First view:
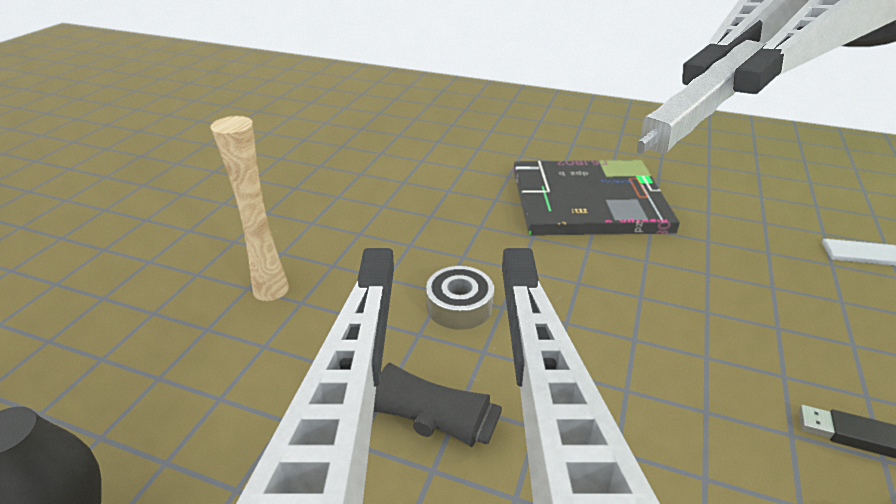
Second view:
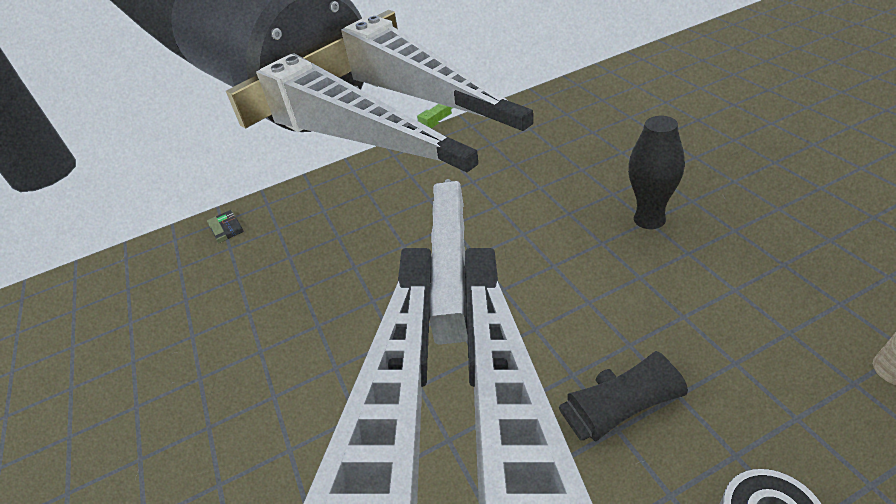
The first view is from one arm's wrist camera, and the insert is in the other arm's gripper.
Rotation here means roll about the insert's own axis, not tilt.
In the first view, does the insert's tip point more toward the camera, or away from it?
Toward
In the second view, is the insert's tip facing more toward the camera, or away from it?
Away
